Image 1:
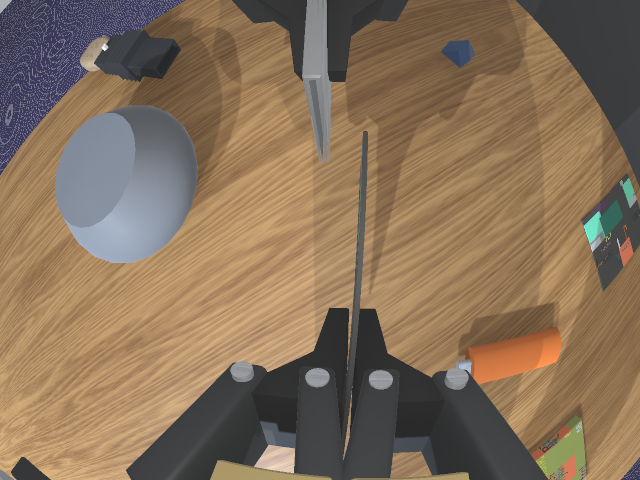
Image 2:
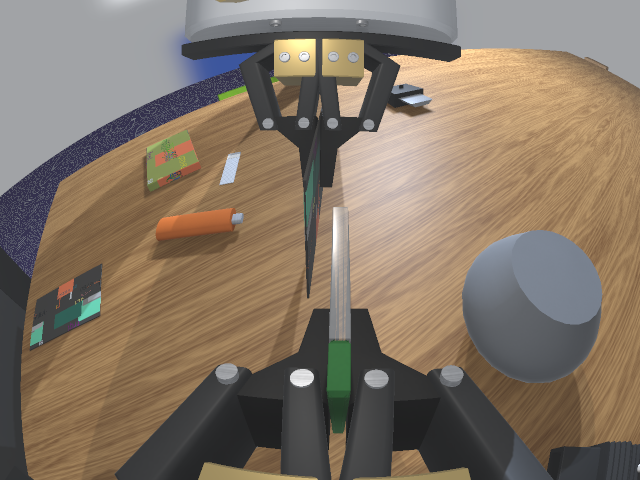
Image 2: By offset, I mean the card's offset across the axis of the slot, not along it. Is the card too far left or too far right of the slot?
left
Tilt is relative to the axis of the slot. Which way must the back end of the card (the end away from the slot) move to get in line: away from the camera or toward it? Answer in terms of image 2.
Toward it
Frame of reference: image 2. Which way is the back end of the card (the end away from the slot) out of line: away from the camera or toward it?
Away from the camera
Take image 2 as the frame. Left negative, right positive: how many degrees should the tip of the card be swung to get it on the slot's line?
2°
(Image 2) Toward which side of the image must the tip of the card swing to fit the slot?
Right
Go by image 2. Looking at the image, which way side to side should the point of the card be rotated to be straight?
Right
